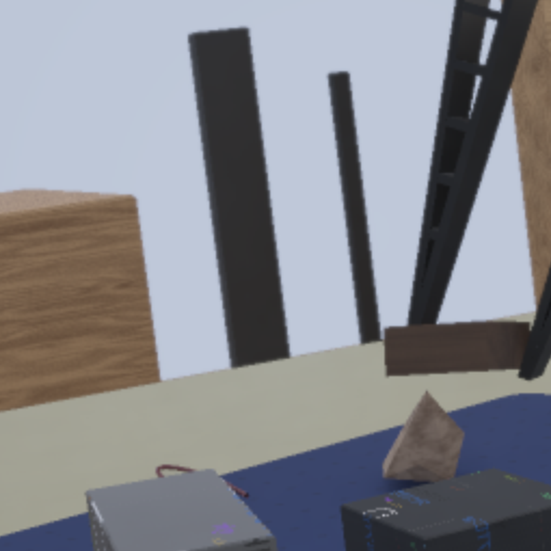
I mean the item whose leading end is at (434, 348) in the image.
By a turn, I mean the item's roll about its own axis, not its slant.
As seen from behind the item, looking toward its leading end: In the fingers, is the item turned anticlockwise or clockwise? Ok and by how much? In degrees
22.6 deg clockwise

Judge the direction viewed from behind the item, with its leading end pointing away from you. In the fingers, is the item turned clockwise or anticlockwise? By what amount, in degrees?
22.6 deg clockwise
